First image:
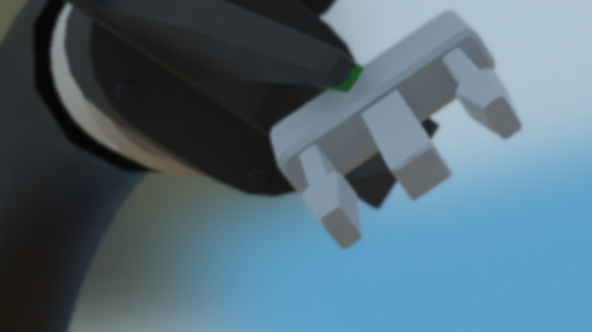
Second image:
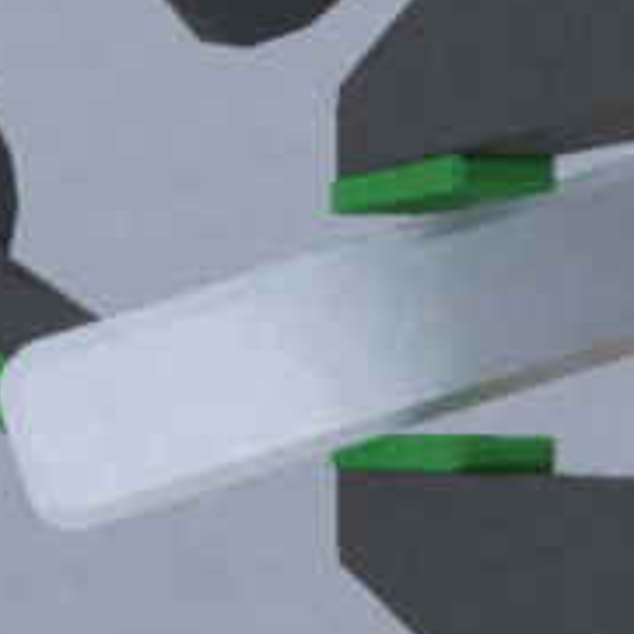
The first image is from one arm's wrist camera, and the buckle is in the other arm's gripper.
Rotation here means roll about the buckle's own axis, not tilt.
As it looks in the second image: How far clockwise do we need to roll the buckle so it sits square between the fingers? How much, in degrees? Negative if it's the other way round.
18
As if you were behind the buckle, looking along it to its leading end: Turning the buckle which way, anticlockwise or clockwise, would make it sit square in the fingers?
Clockwise
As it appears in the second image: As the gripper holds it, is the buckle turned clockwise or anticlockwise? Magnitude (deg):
18° anticlockwise
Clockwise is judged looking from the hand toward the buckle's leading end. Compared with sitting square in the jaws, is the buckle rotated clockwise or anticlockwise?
Anticlockwise
